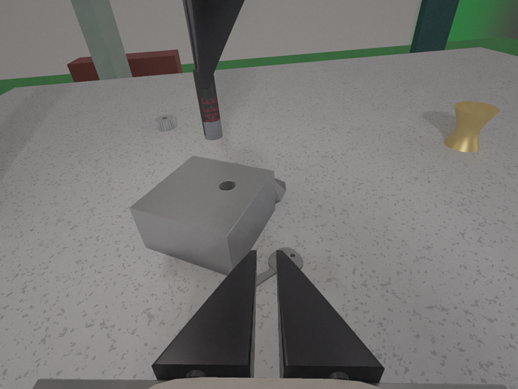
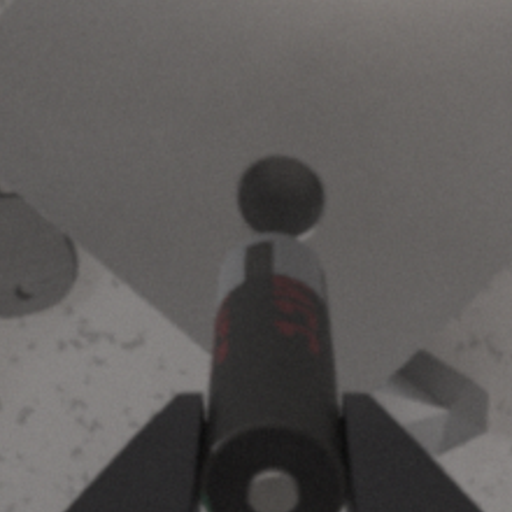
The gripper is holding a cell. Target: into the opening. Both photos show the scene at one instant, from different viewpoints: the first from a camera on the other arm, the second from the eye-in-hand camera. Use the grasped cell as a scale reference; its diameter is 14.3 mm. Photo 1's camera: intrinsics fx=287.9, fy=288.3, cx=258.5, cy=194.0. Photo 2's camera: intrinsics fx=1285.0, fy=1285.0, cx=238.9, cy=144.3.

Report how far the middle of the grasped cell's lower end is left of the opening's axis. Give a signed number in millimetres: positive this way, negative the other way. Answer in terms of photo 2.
-1.9
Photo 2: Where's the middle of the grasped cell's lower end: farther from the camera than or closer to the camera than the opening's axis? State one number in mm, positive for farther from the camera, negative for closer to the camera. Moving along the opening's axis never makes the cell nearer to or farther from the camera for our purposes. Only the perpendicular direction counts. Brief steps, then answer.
Photo 2: tip at (272, 281), opening at (280, 200)
Photo 1: tip at (213, 137), opening at (227, 185)
Let g be the gap along the axis, d the offset away from photo 2's camera, and s the offset to the right in photo 2
s ≈ 1.9 mm
In photo 2 it looks 10.8 mm out along the axis: 0.34 g + 0.94 d - 0.01 s = 10.8
In photo 1 it looks 38.7 mm out along the axis: 0.83 g - 0.06 d + 0.56 s = 38.7
Solving: g = 45.0 mm, d = -4.8 mm
Answer: -4.8
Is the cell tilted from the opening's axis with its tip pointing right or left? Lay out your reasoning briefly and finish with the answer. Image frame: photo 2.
Tip at (272, 281)
50 mm back along its center line: (273, 489)
If it were straight, that would be at (223, 485)
The difference has a component of 49.1 px right
At about 10.41 px/mm, that's 49.1 / 10.41 = 4.7 mm
Its rear end leans asin(4.7 / 50) = 5° that way, so its tip points left
Answer: left
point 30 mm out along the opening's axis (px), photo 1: (222, 154)
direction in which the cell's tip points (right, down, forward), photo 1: [0.08, 0.85, 0.52]
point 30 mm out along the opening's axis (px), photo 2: (261, 268)
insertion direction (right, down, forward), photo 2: [0.12, -0.29, 0.95]
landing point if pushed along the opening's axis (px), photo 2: (298, 175)
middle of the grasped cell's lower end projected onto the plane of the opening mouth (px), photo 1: (221, 184)
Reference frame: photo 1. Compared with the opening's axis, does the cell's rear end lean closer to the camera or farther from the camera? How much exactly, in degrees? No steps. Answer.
5° farther
